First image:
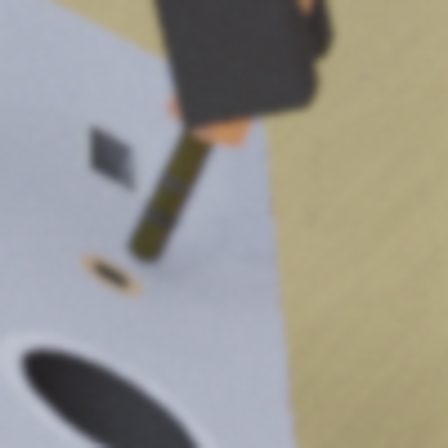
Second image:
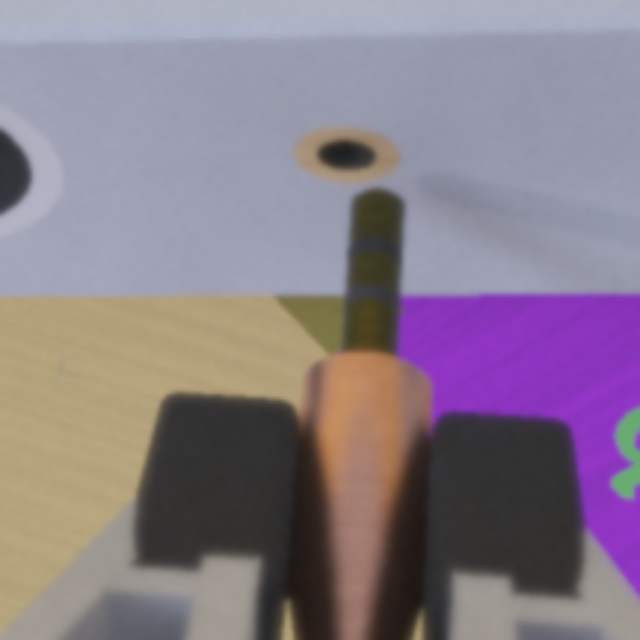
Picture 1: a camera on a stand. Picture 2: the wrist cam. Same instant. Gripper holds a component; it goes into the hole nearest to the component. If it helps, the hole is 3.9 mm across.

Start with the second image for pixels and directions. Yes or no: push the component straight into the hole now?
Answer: No. Swing the component's rear end 5 deg further from the camera, pivoting on its tip. Shift the component 2.2 mm to the left and 1.5 mm nearer to the camera. Then guide it straight in.
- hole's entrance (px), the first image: (111, 275)
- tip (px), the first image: (140, 257)
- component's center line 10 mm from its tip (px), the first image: (186, 163)
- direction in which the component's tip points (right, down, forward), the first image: [-0.41, 0.88, 0.23]
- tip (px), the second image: (378, 198)
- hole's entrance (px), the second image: (346, 155)
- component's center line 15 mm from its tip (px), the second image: (366, 402)
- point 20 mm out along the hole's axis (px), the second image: (326, 444)
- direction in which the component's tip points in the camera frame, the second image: [0.07, -0.75, 0.65]
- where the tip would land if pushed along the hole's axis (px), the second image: (380, 169)
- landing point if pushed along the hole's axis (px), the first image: (129, 276)
